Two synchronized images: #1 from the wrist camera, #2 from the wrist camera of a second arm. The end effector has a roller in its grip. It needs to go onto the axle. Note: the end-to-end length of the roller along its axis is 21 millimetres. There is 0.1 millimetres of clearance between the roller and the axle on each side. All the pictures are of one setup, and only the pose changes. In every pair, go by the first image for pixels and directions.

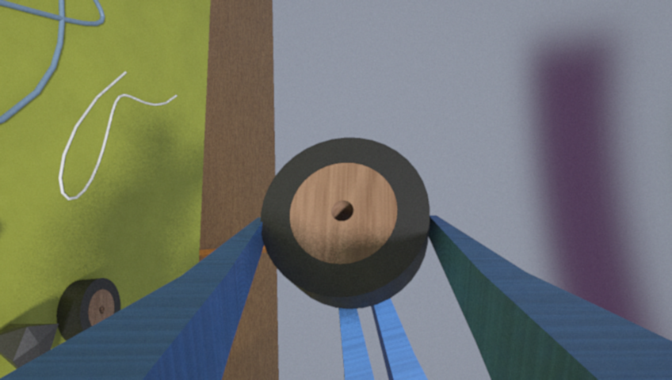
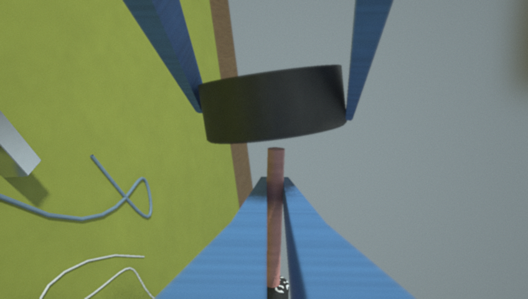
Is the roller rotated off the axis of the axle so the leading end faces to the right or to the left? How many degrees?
right, 9.6°

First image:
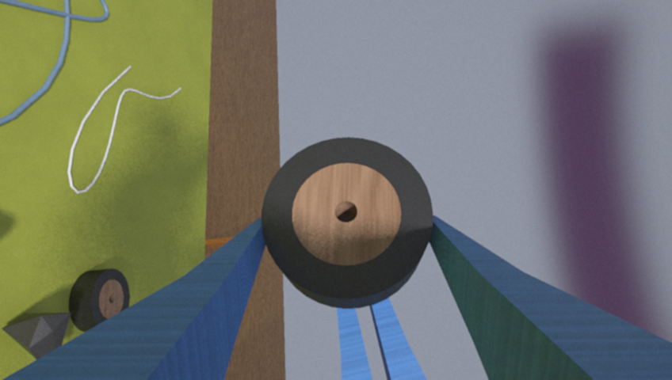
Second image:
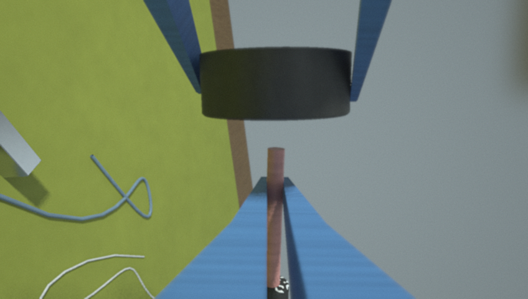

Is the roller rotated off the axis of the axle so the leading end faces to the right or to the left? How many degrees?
right, 2.3°
